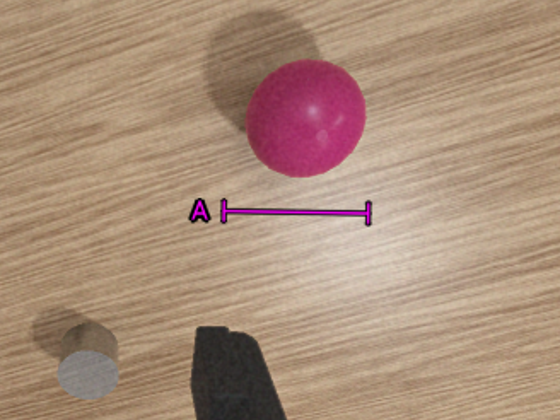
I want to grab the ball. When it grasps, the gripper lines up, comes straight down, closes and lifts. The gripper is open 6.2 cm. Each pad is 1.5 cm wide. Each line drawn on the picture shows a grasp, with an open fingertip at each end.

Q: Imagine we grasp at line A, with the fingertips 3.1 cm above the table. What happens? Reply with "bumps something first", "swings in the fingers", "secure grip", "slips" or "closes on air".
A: closes on air
